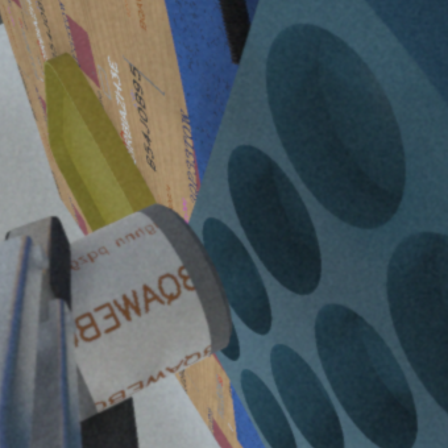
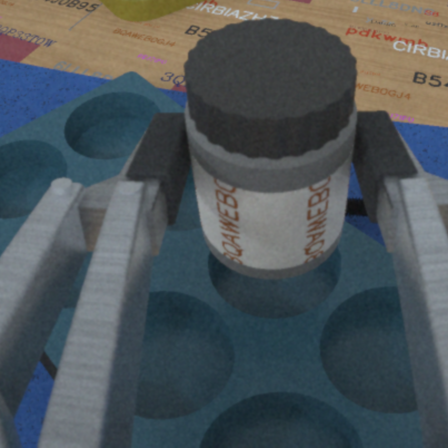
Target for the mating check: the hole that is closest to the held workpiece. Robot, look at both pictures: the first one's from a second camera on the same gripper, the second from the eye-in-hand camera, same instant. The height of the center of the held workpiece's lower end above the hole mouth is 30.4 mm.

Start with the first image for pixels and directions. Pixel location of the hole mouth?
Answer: (271, 221)
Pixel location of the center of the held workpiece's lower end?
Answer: (193, 273)
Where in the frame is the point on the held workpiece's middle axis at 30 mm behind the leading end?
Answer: (97, 321)
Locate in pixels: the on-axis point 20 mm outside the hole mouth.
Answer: (215, 248)
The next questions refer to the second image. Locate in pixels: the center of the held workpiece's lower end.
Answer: (272, 224)
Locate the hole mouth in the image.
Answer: (274, 260)
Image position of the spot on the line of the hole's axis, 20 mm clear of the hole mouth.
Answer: (274, 228)
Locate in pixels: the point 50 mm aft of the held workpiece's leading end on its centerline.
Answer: (270, 104)
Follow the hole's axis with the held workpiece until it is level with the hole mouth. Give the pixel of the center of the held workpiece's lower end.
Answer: (273, 274)
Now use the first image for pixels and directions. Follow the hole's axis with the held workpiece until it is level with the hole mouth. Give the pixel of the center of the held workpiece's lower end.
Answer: (282, 229)
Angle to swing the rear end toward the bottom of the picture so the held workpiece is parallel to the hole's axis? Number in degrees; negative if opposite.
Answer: 0.0
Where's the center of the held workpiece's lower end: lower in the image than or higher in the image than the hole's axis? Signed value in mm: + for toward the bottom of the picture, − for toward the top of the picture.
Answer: 3.7
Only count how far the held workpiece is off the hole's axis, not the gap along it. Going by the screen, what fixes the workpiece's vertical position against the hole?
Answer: Bring it higher
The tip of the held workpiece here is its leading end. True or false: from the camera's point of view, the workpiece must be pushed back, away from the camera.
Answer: True
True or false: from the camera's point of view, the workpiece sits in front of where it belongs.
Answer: True
